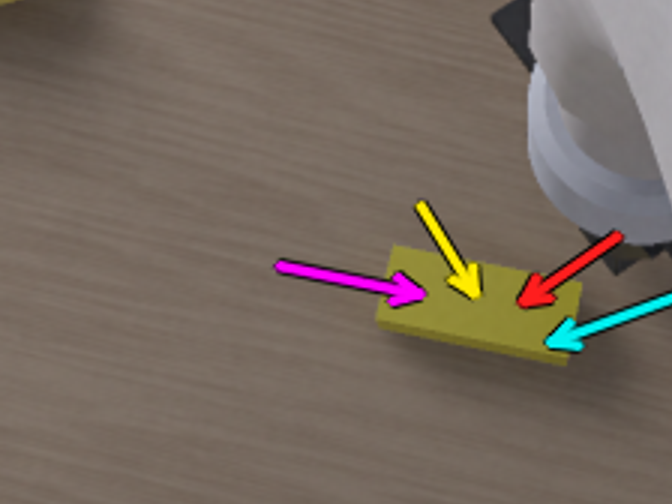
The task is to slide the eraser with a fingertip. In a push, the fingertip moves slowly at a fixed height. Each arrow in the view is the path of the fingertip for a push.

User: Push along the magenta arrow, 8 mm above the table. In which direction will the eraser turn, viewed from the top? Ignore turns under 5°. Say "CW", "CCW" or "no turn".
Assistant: no turn

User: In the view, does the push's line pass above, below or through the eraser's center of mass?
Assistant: Through it

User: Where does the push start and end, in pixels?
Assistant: From [280, 266] to [418, 294]
